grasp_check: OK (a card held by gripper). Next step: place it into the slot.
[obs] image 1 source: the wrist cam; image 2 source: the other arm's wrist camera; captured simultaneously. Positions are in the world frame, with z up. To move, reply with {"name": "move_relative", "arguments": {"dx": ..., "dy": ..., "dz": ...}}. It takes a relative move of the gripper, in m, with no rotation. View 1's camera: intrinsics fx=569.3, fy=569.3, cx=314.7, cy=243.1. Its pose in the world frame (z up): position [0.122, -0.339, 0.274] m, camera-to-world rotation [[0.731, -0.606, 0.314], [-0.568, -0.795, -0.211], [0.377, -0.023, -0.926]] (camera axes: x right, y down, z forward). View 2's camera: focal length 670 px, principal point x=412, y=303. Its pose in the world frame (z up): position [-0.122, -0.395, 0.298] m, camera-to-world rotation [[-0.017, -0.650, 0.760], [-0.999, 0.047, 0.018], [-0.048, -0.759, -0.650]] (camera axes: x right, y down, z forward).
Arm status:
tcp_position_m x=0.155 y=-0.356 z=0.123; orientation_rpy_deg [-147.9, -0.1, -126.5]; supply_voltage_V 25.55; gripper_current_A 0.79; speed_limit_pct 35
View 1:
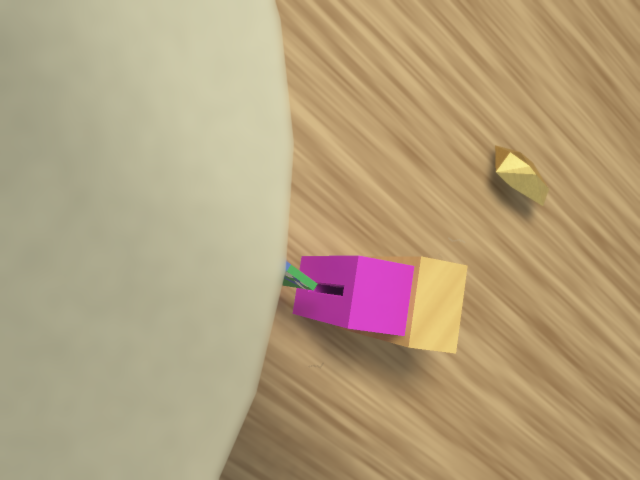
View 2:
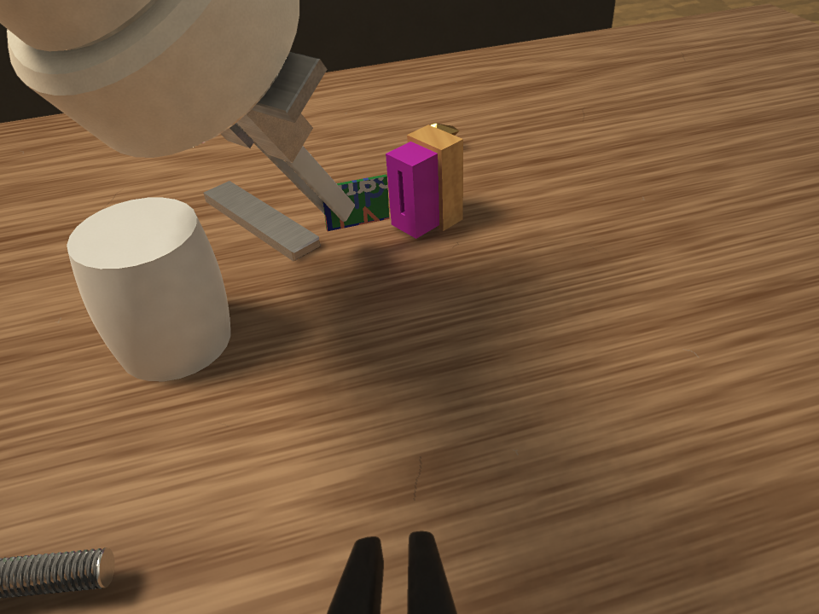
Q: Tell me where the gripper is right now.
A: x=0.155 y=-0.356 z=0.123
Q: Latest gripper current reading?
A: 0.79 A
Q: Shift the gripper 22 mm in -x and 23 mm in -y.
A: {"name": "move_relative", "arguments": {"dx": -0.022, "dy": -0.023, "dz": 0.000}}
